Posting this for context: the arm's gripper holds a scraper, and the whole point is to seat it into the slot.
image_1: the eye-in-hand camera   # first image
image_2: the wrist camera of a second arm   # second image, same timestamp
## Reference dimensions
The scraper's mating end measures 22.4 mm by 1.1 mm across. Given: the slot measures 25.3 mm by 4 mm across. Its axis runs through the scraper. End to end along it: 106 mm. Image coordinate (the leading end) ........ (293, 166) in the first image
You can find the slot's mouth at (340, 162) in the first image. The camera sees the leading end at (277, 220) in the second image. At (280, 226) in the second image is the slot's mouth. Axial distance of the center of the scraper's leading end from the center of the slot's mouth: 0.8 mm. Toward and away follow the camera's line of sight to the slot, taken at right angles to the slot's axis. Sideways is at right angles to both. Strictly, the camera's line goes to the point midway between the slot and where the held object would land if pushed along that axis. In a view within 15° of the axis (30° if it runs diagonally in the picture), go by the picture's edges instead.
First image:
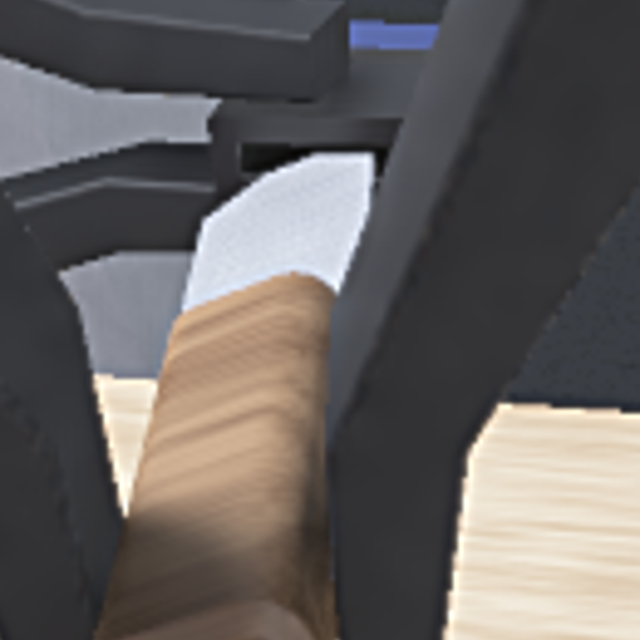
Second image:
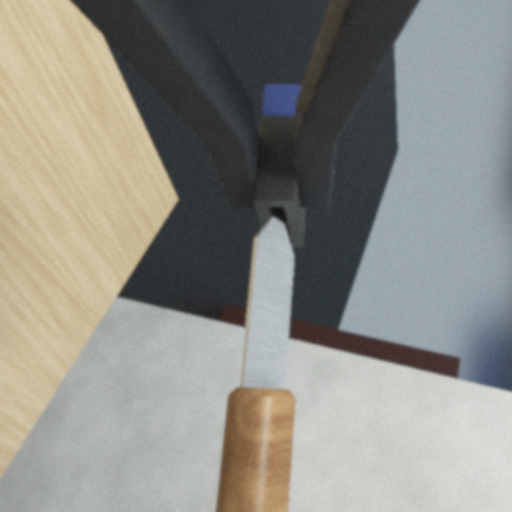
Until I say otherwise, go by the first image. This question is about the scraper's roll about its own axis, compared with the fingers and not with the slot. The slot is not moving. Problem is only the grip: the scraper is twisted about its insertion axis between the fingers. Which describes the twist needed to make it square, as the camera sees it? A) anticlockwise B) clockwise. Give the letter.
B
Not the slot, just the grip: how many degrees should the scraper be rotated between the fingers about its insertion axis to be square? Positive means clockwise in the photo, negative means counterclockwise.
23°
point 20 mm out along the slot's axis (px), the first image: (306, 224)
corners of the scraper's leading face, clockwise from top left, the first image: (266, 174), (318, 154), (320, 158), (268, 178)
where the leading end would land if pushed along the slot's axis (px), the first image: (294, 163)
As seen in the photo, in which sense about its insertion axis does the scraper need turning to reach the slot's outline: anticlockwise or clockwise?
clockwise
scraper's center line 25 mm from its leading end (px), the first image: (279, 253)
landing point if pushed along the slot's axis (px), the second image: (278, 217)
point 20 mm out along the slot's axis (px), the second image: (277, 292)
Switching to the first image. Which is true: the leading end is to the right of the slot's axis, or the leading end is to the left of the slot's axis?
left
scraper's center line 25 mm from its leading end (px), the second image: (270, 310)
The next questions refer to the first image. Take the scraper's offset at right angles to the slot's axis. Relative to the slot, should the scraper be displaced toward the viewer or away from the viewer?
Toward the viewer
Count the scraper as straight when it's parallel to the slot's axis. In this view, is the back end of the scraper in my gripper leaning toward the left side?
No
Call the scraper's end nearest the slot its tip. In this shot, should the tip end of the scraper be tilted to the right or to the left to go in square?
It should be tilted to the right.
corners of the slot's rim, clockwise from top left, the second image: (269, 207), (283, 207), (291, 242), (278, 242)
